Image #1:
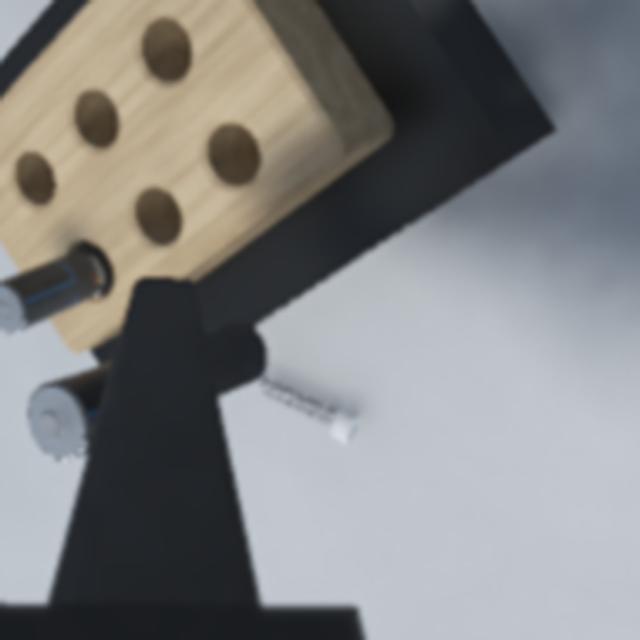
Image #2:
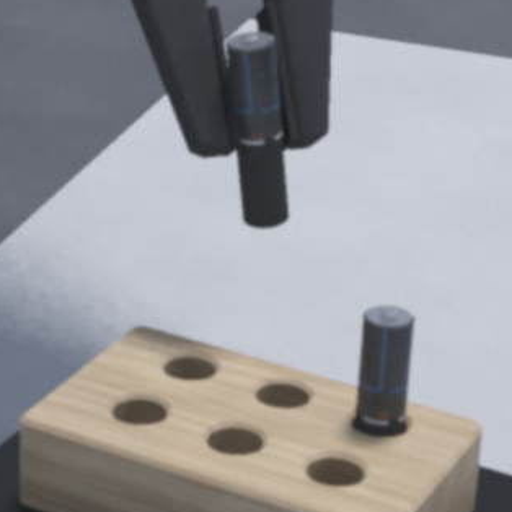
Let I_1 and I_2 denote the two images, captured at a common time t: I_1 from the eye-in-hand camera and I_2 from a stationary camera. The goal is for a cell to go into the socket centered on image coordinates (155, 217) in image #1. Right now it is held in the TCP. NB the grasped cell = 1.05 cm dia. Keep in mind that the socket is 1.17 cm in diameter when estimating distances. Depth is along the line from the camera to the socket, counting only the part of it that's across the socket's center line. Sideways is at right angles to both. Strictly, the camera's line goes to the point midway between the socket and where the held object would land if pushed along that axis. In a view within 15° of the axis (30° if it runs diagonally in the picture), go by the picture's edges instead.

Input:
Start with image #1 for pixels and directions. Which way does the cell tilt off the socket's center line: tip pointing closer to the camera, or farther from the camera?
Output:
Farther
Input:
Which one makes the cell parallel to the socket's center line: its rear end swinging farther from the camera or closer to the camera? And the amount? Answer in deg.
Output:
4 degrees farther
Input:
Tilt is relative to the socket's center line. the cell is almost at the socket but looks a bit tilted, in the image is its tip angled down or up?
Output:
its tip is angled down.
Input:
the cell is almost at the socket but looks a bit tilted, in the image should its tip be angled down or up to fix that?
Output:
its tip should be angled up.
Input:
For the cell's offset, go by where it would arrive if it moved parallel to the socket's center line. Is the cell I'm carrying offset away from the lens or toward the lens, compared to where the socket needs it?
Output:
It's offset toward the lens.
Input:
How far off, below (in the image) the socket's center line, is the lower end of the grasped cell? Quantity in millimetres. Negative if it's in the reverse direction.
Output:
27.9
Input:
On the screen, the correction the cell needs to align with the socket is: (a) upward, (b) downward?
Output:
(a) upward
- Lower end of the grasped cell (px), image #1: [242, 352]
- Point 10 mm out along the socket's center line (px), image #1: [122, 230]
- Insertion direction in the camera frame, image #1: [0.55, -0.31, 0.78]
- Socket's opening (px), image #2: [282, 392]
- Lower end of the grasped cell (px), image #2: [266, 218]
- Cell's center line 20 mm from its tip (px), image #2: [259, 139]
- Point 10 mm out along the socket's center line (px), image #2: [285, 351]
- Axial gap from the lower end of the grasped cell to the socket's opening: 24.2 mm
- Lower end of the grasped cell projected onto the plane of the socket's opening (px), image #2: [260, 314]
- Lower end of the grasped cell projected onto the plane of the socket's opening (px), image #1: [315, 305]
